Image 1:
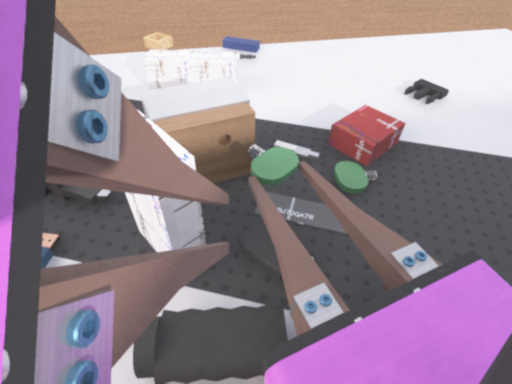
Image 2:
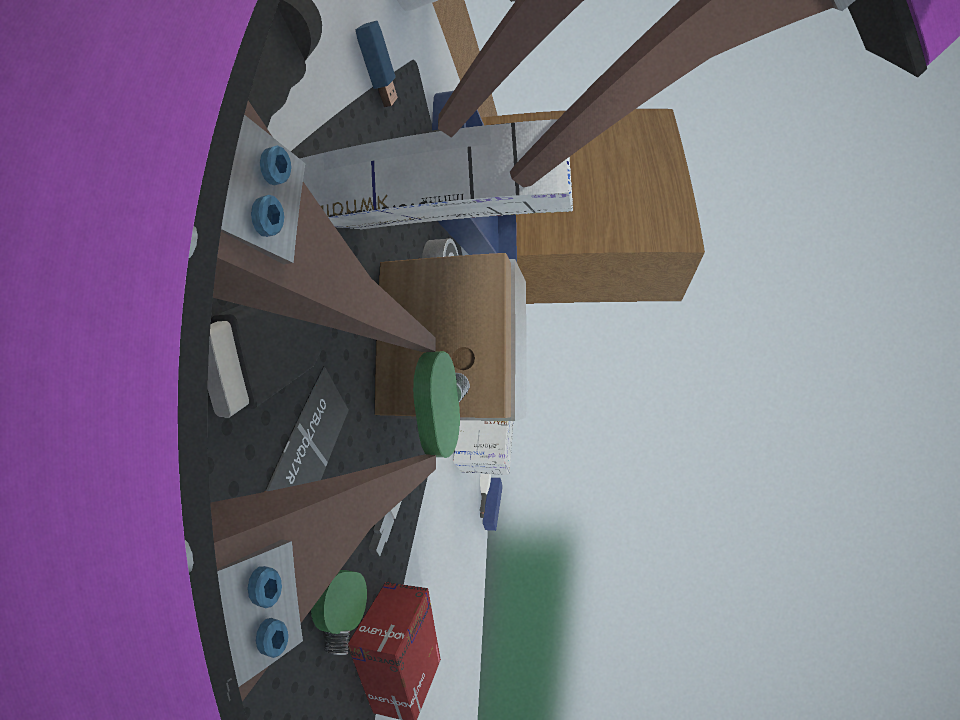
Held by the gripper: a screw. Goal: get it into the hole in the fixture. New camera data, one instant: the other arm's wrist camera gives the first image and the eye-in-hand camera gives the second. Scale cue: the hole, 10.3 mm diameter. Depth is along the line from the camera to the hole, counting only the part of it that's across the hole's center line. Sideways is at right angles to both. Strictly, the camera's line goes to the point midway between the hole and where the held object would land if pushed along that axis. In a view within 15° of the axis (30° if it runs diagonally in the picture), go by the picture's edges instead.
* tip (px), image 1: (252, 150)
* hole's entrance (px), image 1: (225, 140)
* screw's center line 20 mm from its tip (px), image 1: (272, 163)
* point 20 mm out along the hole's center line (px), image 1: (234, 154)
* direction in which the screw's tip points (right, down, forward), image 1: [-0.71, -0.54, 0.45]
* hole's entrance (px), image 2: (463, 358)
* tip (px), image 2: (457, 384)
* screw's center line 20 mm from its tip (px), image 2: (440, 402)
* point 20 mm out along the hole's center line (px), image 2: (450, 353)
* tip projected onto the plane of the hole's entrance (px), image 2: (472, 386)
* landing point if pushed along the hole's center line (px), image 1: (239, 132)

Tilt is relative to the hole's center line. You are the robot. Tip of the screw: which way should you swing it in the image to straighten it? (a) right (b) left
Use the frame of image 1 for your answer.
a

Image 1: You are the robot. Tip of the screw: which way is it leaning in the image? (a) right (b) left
b

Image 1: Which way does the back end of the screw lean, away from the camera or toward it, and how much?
Away from the camera, 12 degrees.

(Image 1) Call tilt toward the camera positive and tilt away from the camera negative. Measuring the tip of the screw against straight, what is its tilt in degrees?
+12°

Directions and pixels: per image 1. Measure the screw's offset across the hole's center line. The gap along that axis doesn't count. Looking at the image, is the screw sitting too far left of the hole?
No

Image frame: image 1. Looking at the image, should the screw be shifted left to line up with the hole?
Yes

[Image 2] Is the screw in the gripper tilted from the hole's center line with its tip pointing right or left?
right

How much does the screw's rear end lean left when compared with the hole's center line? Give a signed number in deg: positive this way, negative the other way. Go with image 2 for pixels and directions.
+2
